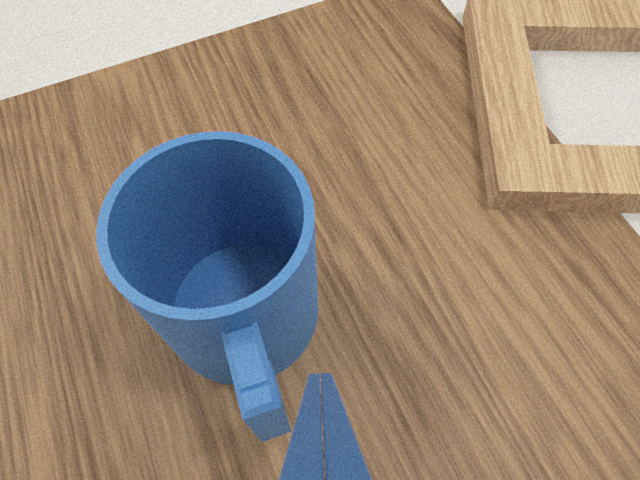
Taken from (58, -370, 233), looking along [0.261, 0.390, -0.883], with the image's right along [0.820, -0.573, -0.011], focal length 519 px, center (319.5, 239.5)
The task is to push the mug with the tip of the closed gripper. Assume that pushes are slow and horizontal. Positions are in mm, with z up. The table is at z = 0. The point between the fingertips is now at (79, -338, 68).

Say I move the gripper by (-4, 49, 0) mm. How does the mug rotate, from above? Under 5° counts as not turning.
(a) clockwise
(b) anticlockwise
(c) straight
c

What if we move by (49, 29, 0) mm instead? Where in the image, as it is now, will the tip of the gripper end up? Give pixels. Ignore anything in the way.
(384, 233)

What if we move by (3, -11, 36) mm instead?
(353, 373)

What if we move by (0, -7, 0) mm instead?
(333, 397)

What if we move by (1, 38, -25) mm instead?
(265, 311)
